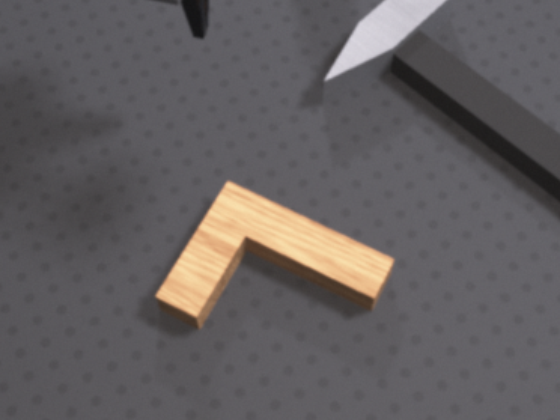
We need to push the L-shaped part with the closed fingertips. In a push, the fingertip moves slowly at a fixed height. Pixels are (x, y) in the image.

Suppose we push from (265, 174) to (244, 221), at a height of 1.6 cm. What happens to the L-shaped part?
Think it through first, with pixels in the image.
In the image, it goes mostly down.
The center of mass is at (266, 254).
The push's line passes left of the center of mass.
Pushing down, left of the center of mass, turns it counterclockwise.
Answer: It slides, and turns counterclockwise by about 15° (seen from above).
